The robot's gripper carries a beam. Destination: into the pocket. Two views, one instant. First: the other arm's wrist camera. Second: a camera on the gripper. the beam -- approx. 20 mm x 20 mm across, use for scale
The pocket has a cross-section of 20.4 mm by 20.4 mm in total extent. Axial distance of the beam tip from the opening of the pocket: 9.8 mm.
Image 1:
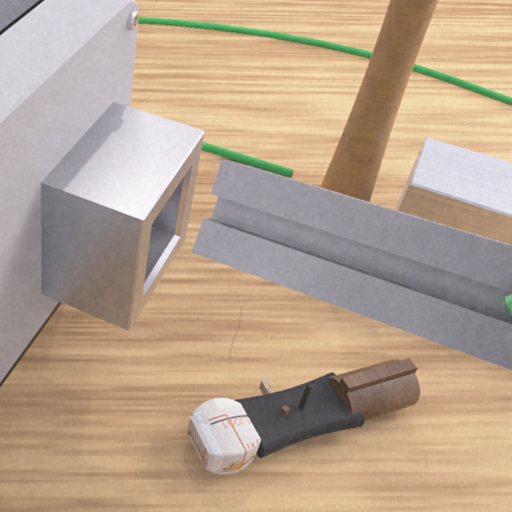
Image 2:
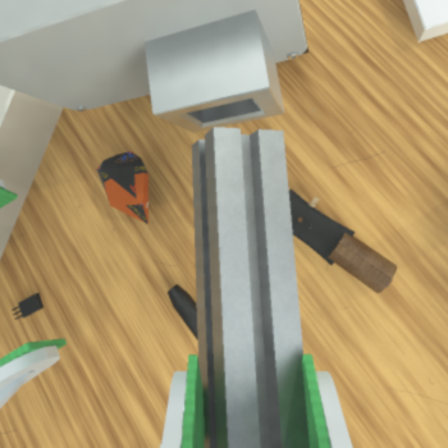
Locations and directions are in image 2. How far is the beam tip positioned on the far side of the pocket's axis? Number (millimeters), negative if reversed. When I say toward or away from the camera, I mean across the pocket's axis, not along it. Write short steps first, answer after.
Image 2: tip at x=234, y=138, pocket at x=224, y=114
Image 1: tip at x=220, y=206, pocket at x=167, y=231
Let g be the gap along the axis, d the offset away from image 2's camera, and s the offset to the right in image 2
s ≈ 1.9 mm
In image 2 it looks 7.3 mm out along the axis: 0.97 g + 0.24 d = 7.3
In image 1 it looks -8.9 mm across the axis (down is positive): 0.85 d - 0.52 s = -8.9
Solving: g = 9.8 mm, d = -9.3 mm
So: -9.3
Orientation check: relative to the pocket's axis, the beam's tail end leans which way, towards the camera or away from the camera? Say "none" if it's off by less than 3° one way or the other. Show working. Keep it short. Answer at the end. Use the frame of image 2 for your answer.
Tip at x=234, y=138
50 mm back along its center line: x=246, y=327
If it were straight, that would be at x=264, y=322
The difference has a component of 3.5 px towards the camera
At about 1.04 px/mm, that's 3.5 / 1.04 = 3.4 mm
Its tail end leans asin(3.4 / 50) = 4° that way, so its tip points away from the camera
So: towards
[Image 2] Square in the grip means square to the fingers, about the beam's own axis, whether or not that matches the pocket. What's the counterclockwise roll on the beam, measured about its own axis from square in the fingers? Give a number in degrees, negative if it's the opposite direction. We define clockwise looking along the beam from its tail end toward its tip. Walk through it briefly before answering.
Across its tip, its midline runs from x=201, y=136 to x=266, y=139
Square in the fingers, that would run from x=200, y=140 to x=270, y=136
So it's rolled about 23° clockwise
So: -23
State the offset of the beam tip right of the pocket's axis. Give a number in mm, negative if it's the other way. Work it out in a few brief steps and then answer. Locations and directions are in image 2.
Tip at x=234, y=138, pocket at x=224, y=114
Gap along the axis ≈ 9.8 mm
Pushed straight in, it lands at x=229, y=105
Its miss has a component of 6.4 px right
Scale that way ≈ 3.32 px/mm
Offset = 6.4 / 3.32 = 1.9 mm
So: +1.9
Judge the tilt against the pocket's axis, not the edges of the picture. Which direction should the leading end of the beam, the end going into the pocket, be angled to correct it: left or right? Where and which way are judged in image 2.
left
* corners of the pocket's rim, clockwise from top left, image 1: x=190, y=170, x=179, y=236, x=144, y=291, x=153, y=224
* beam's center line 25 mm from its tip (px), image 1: x=336, y=245
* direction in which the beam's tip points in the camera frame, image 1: [-0.84, -0.31, 0.43]
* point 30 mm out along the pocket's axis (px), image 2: x=239, y=210
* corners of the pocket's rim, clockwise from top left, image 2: x=183, y=114, x=249, y=99, x=262, y=114, x=203, y=126
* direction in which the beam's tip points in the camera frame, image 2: [-0.03, -0.97, 0.25]
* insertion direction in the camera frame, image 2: [-0.13, -0.97, 0.19]
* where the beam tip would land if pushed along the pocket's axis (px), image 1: x=178, y=192
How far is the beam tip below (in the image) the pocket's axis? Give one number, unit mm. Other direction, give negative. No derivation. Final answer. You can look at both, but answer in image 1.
-9.0
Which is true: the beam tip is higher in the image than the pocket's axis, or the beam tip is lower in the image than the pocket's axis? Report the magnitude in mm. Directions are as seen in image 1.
9.0 mm higher
